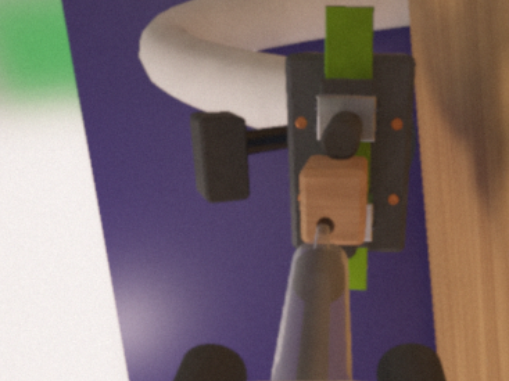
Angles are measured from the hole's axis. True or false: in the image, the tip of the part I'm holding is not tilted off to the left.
False
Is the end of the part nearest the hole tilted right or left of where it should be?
left
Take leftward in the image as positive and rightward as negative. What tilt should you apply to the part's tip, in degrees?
-5°
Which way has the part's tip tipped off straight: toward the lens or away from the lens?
Toward the lens, by 3°.
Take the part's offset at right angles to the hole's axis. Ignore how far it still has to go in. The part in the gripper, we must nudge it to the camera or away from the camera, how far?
Away from the camera, 2.7 mm.
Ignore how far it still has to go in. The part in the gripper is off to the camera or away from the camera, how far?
To the camera, 2.7 mm.
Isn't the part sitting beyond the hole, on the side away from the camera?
No
